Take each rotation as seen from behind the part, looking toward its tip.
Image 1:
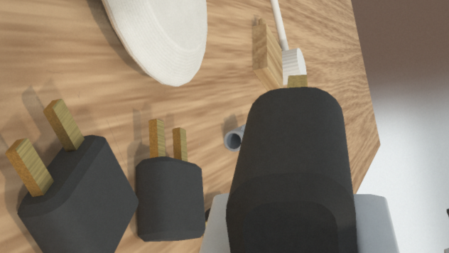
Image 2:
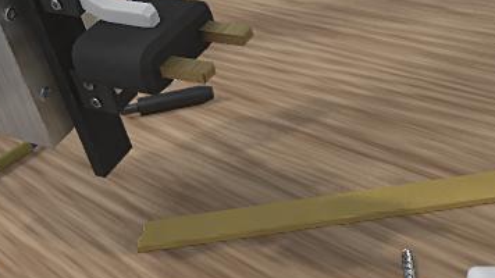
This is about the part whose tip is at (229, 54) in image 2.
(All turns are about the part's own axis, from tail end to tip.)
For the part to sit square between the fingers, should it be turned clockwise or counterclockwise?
Clockwise
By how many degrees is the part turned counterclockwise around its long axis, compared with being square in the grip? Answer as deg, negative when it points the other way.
4.6
